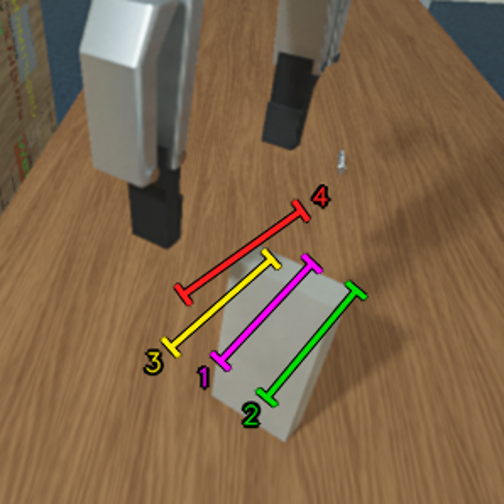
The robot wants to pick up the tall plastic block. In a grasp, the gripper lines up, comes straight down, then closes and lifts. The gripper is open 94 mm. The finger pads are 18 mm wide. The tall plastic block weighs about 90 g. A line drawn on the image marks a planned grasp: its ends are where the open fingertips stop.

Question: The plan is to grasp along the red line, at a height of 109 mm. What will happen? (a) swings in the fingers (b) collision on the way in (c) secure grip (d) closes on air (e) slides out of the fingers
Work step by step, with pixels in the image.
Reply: Open fingertips: (183, 294) and (301, 210)
Way in: clear.
Between the pads: nothing. They close 2 mm short of it.
Answer: d
